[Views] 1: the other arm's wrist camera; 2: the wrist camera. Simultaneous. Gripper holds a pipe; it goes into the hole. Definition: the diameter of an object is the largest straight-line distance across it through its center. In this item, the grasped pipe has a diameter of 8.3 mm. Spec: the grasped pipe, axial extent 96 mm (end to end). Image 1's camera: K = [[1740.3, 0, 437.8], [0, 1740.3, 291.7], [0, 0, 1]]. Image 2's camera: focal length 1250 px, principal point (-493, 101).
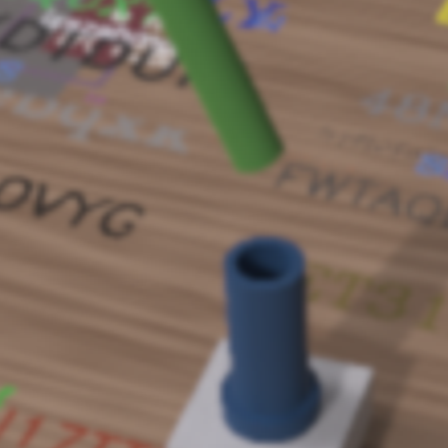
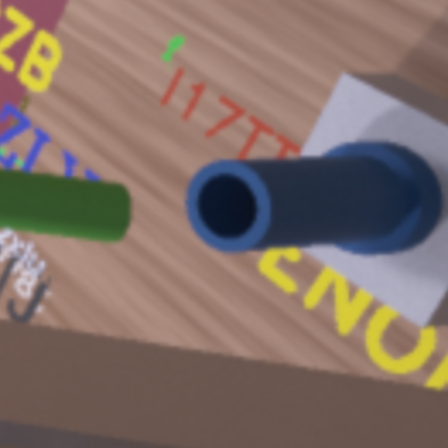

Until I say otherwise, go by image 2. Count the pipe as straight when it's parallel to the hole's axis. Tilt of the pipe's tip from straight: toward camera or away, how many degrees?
Toward, 19°
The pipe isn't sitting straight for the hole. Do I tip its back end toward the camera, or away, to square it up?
Toward
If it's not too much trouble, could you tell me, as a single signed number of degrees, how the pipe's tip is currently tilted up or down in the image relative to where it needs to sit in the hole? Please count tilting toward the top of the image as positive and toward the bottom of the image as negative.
-11°
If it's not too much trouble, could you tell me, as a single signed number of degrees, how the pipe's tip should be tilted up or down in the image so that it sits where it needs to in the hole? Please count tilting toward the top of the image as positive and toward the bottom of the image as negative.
+11°
